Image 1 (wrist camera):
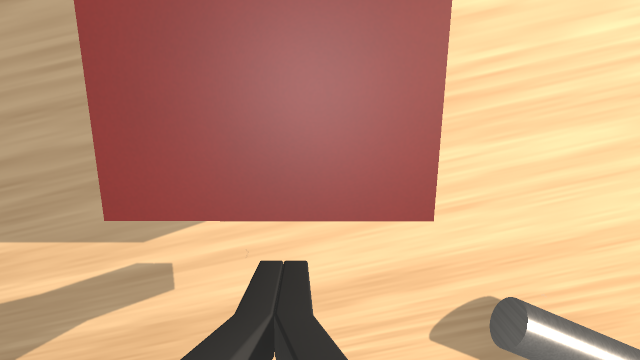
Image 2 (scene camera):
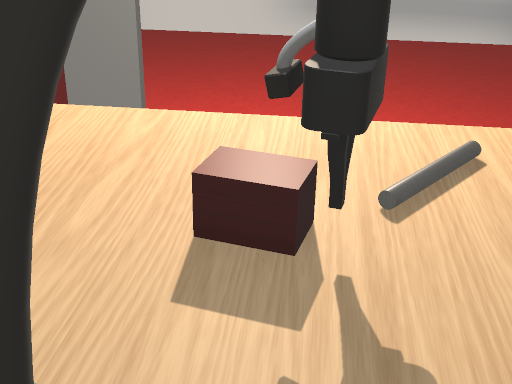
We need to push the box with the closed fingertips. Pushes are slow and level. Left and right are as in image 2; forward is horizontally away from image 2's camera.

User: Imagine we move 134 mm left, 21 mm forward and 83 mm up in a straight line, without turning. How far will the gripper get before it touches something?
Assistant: About 28 mm
